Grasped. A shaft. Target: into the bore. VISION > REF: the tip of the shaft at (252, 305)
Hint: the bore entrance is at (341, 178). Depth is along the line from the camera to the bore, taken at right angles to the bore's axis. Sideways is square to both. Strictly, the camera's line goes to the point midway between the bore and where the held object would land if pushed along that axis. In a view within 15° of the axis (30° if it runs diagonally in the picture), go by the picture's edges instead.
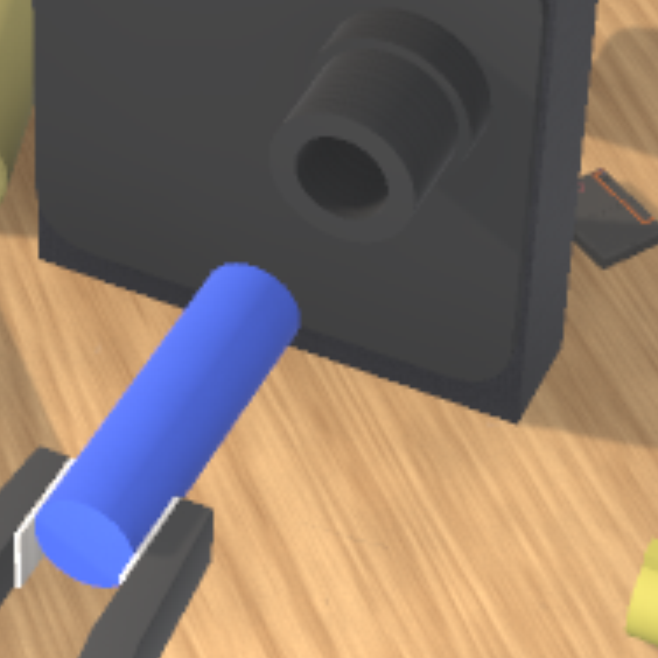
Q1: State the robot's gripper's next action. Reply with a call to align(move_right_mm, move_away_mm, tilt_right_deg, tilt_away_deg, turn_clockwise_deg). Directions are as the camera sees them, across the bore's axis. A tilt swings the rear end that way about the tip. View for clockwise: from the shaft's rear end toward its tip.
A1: align(0.0, 0.0, 0, 0, 0)
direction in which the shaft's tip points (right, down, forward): [0.37, -0.49, 0.79]
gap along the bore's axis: 31.2 mm
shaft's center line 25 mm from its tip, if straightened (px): (175, 415)
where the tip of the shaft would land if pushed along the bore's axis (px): (341, 178)
